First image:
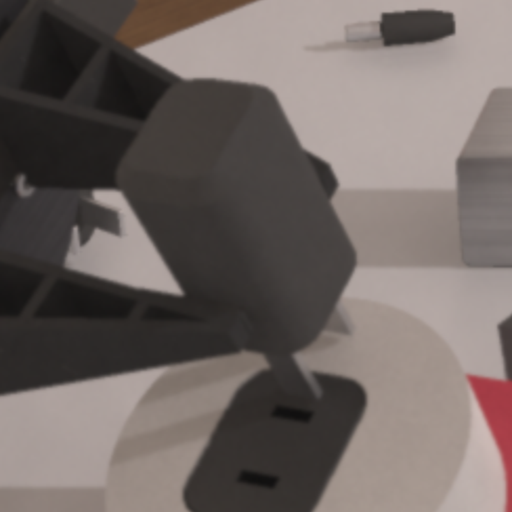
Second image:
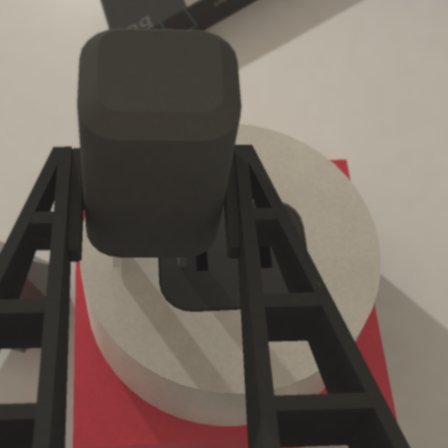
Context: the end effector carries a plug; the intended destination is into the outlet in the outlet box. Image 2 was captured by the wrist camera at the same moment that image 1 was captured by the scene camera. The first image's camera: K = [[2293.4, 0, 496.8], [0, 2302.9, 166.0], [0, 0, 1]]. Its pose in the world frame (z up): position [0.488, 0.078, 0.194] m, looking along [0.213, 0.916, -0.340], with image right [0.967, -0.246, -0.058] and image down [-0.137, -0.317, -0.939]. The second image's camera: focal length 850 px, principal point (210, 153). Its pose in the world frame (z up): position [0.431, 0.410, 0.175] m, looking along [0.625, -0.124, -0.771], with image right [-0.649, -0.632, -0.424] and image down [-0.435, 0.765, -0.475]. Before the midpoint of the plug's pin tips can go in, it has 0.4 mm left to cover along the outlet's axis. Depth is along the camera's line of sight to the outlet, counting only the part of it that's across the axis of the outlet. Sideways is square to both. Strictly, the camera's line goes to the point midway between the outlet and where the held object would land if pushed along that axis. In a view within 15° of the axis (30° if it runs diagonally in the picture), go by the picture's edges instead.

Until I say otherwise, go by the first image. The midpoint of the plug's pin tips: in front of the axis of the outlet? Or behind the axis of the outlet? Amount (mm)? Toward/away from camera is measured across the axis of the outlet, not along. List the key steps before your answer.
The first image: tip at (321, 361), outlet at (275, 446)
The second image: tip at (149, 253), outlet at (233, 253)
Let g be the gap along the axis, d the offset away from the first image's camera, and s the offset to the right in the first image
s ≈ 12.6 mm
In the first image it looks 8.0 mm out along the axis: 0.68 g + 0.74 d - 0.02 s = 8.0
In the second image it looks -2.7 mm out along the axis: 0.46 g - 0.77 d + 0.44 s = -2.7
Solving: g = 0.3 mm, d = 10.9 mm
=> 10.9 mm behind

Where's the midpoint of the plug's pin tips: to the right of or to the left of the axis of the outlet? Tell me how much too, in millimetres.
12.6 mm right

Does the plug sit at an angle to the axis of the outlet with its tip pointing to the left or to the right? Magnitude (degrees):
2° right

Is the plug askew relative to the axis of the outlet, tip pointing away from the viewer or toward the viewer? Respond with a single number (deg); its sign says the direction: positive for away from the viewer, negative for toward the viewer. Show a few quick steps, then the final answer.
If it were straight, the plug would be seen about 44° from end-on
It's seen about 42° from end-on
Its tail end leans 44 - 42 = 2° toward the viewer, so its tip points away from the viewer
=> 2

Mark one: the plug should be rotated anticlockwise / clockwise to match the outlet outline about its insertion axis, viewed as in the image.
anticlockwise

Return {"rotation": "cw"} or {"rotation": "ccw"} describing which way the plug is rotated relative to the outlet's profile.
{"rotation": "cw"}
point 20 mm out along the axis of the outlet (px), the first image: (231, 367)
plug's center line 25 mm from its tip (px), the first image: (267, 265)
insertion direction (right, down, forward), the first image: [0.26, 0.67, 0.69]
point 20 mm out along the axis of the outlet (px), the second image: (241, 202)
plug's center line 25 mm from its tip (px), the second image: (153, 187)
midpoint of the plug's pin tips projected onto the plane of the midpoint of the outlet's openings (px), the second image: (149, 254)
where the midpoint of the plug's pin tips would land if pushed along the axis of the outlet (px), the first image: (322, 363)
